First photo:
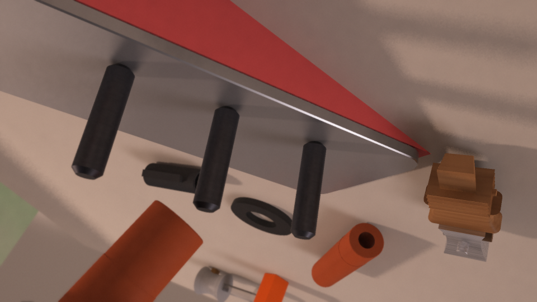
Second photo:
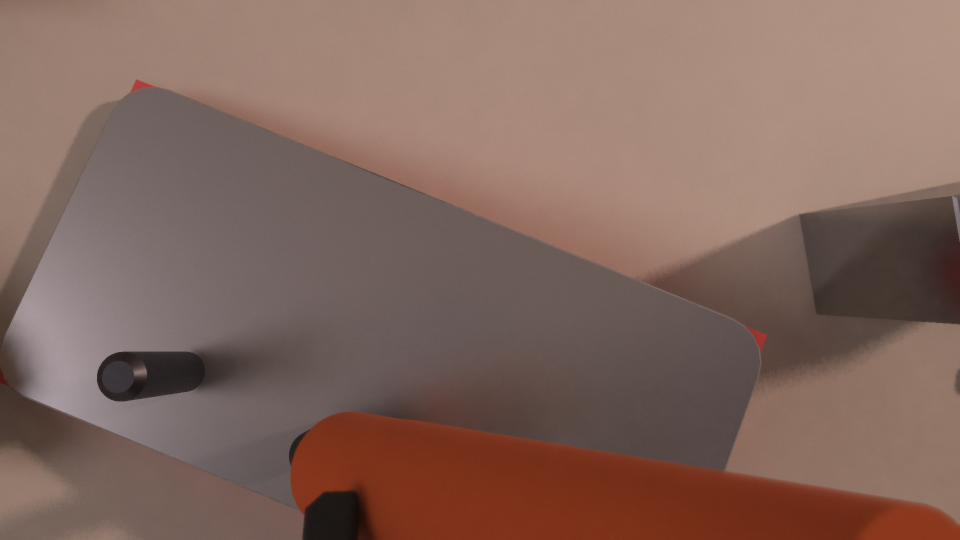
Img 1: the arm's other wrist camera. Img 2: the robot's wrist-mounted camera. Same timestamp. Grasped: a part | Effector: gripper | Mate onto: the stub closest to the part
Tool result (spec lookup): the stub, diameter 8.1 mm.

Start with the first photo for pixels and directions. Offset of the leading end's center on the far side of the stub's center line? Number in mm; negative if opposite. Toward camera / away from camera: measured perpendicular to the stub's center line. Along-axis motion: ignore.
-1.0
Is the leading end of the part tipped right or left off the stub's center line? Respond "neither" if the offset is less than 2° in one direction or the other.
Right
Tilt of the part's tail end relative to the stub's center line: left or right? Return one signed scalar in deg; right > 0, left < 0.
-29
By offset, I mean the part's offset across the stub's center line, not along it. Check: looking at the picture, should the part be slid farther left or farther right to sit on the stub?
Farther right
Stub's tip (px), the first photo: (205, 210)
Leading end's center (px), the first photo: (179, 221)
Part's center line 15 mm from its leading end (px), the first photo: (141, 263)
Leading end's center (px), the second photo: (347, 470)
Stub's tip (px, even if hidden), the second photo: (312, 456)
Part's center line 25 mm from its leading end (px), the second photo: (418, 495)
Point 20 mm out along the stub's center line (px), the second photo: (285, 476)
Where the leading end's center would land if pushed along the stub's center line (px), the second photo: (351, 466)
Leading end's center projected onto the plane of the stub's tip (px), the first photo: (183, 204)
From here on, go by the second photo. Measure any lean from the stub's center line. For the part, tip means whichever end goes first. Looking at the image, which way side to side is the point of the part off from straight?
Left
